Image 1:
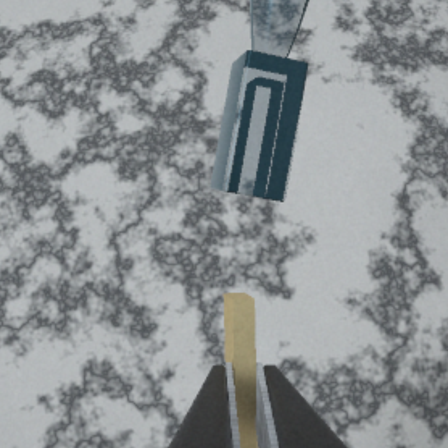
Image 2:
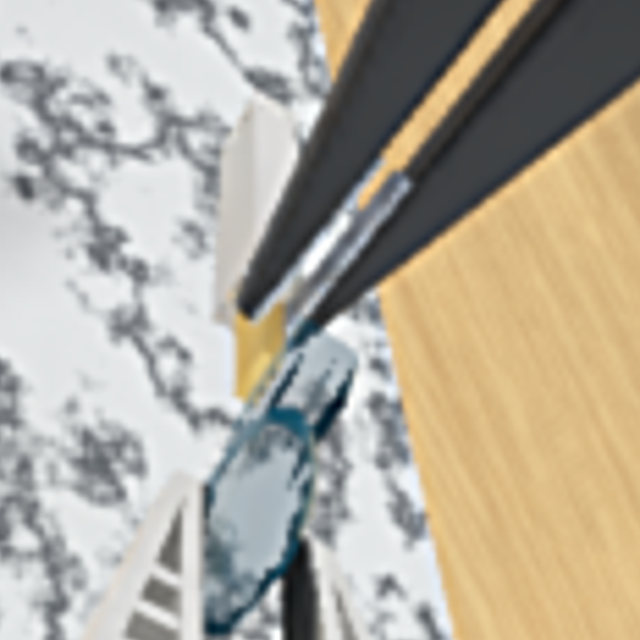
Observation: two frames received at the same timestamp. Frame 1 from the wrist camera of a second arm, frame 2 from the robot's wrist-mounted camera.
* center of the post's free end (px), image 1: x=238, y=295
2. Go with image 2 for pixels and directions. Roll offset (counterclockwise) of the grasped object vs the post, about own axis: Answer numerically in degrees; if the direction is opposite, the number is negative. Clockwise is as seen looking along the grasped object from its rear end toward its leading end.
-1
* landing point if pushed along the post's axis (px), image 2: x=300, y=324
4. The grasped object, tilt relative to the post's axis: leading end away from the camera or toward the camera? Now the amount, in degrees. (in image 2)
away, 9 degrees
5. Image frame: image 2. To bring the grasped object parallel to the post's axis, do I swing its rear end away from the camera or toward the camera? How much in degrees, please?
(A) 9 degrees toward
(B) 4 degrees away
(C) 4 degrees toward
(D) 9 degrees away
D
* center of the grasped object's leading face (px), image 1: x=245, y=195
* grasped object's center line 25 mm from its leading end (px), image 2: x=282, y=432
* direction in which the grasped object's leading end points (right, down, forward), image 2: [0.14, -0.30, 0.95]
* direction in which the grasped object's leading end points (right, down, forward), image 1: [-0.18, 0.98, 0.03]
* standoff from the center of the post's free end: 18.6 mm
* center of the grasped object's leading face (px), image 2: x=303, y=376
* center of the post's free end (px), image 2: x=258, y=379
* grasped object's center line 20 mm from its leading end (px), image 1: x=265, y=78
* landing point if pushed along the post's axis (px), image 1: x=248, y=304
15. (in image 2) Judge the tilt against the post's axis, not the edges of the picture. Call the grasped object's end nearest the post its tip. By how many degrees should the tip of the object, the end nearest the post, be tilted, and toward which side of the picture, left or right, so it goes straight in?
8° to the left
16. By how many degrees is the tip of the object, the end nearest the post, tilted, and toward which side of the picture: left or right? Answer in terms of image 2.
8° to the right
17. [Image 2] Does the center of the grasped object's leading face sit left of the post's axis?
no
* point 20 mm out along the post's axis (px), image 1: x=235, y=188
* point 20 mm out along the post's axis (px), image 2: x=259, y=439
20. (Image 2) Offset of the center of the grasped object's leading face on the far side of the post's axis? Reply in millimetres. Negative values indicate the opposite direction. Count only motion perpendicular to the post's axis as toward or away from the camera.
-9.4
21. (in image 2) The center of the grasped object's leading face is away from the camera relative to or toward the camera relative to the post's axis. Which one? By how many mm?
toward, 9.4 mm
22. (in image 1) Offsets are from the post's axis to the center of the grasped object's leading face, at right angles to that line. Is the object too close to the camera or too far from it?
Too close
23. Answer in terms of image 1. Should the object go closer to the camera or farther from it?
Farther
